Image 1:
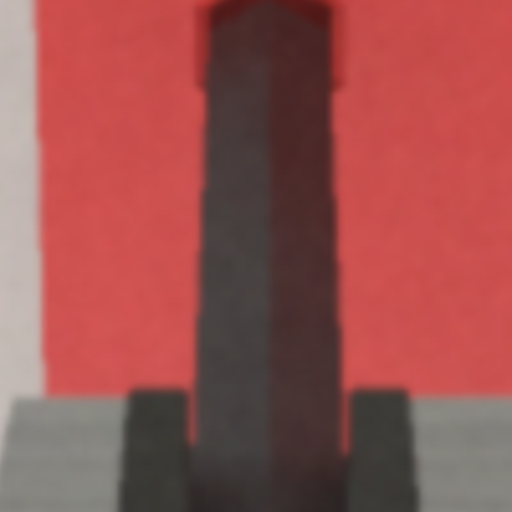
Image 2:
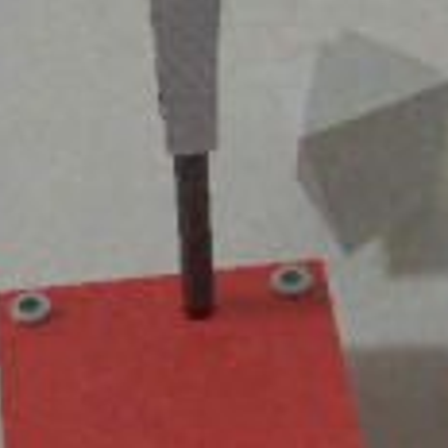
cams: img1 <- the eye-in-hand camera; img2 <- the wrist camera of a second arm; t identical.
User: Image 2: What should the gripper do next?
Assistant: It's lined up and straight, so push it straight in.
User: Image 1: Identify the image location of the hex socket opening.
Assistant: (270, 45)
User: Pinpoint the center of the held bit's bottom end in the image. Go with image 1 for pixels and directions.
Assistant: (268, 62)
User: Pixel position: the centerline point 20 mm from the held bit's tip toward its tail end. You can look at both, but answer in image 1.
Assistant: (268, 289)
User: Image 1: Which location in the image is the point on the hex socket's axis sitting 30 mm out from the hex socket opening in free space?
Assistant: (267, 405)
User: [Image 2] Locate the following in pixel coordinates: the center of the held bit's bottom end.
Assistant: (198, 301)
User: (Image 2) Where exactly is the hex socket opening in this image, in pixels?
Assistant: (199, 308)
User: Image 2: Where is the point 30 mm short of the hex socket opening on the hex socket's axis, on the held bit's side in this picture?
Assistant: (191, 156)
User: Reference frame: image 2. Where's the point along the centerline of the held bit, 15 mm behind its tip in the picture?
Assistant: (194, 227)
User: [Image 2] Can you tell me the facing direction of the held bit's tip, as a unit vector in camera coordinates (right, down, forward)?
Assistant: [-0.03, 0.72, 0.70]
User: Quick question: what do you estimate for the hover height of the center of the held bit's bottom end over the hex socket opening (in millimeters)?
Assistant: 1.5
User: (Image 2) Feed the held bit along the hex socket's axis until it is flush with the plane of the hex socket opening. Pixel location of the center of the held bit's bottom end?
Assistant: (199, 308)
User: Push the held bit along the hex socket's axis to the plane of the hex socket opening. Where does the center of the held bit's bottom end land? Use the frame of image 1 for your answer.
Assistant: (268, 47)
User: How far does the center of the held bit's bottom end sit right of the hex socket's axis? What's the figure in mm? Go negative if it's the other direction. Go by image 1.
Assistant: 0.0
